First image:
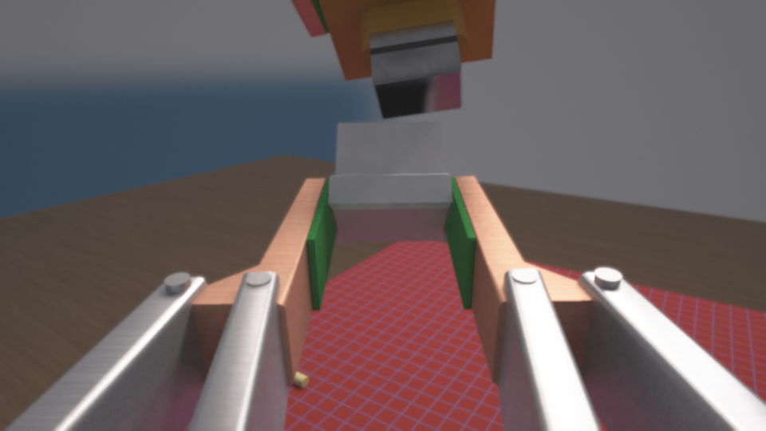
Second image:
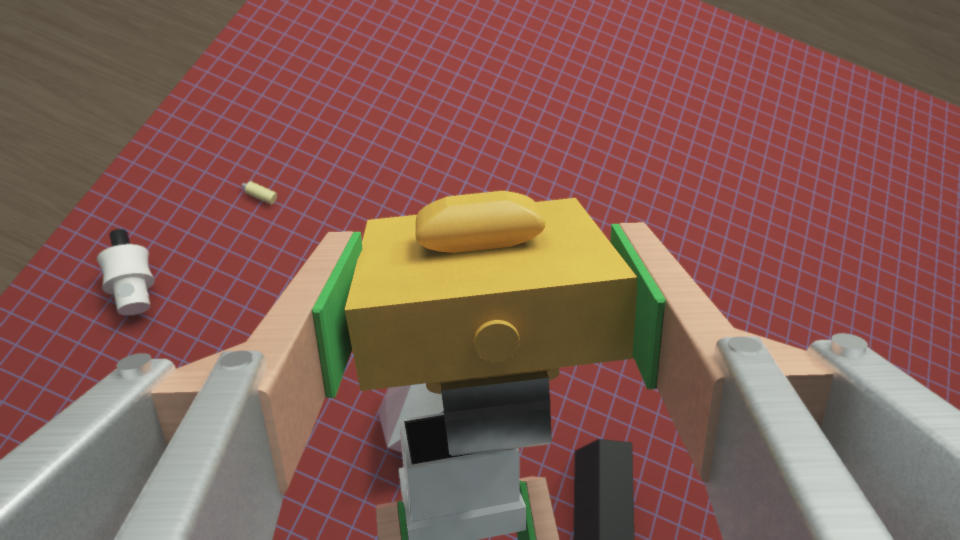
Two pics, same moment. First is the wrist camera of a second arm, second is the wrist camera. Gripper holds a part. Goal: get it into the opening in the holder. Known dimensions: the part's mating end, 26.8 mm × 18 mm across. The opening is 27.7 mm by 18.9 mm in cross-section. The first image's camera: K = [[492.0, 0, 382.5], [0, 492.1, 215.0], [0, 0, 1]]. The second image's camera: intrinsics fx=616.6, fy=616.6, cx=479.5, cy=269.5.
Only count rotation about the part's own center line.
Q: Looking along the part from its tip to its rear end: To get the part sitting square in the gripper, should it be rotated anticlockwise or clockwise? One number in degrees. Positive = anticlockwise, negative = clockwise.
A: 5
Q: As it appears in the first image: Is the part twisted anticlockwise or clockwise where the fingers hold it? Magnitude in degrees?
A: Clockwise, 5°
